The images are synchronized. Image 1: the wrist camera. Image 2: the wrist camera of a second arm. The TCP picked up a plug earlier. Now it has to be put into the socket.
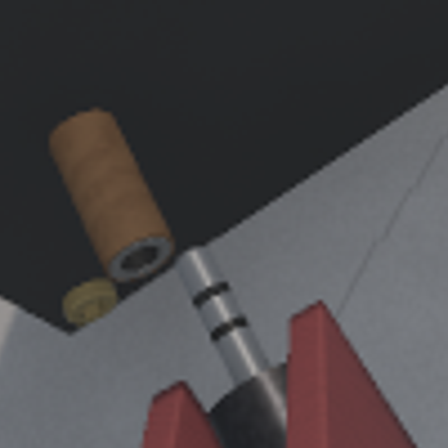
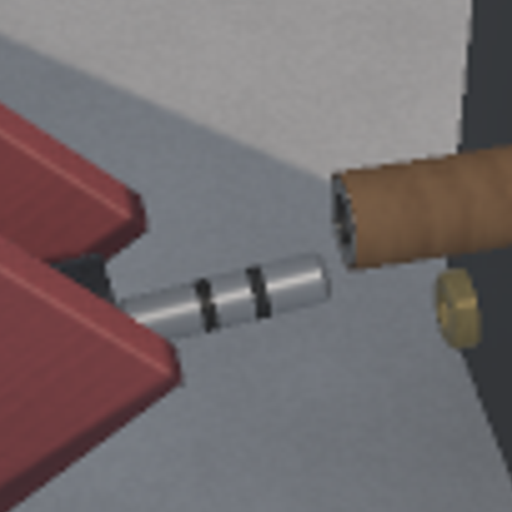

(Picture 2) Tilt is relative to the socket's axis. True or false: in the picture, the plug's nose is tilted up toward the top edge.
True
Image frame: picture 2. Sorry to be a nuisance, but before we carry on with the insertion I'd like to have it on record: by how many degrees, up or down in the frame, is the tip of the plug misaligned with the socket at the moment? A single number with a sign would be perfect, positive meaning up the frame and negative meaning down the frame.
+5.1°
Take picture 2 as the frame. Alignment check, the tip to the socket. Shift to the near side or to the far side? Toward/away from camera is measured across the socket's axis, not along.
Far side
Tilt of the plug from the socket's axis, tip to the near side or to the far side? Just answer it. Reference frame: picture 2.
Near side
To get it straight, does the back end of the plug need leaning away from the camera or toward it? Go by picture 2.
Toward the camera
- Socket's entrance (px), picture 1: (140, 258)
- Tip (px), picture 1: (189, 253)
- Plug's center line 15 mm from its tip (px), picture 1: (265, 399)
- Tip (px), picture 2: (327, 274)
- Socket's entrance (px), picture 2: (343, 221)
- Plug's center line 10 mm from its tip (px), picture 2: (179, 312)
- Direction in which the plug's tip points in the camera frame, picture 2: [0.97, -0.24, 0.09]
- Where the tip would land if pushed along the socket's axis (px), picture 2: (359, 269)
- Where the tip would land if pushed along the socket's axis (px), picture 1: (180, 234)
